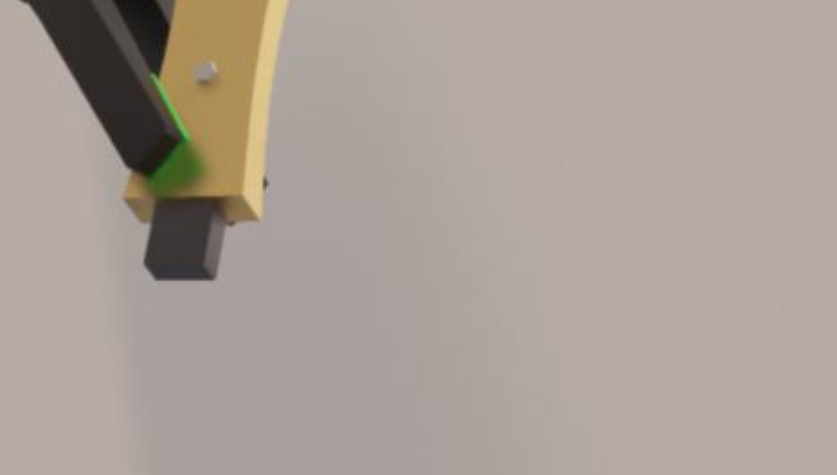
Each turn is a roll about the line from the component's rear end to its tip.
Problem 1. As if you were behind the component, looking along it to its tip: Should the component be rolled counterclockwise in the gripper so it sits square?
No
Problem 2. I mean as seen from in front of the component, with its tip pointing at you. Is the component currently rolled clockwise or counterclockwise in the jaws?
Clockwise
